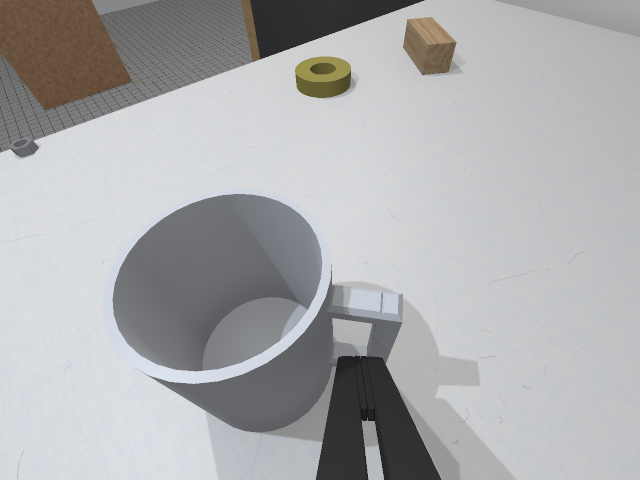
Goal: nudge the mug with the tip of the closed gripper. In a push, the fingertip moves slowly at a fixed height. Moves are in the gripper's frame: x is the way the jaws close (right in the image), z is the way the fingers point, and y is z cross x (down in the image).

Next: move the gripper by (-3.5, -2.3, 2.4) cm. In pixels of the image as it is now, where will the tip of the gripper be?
(284, 288)

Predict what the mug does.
It slides, and turns counterclockwise by about 20° (seen from above).
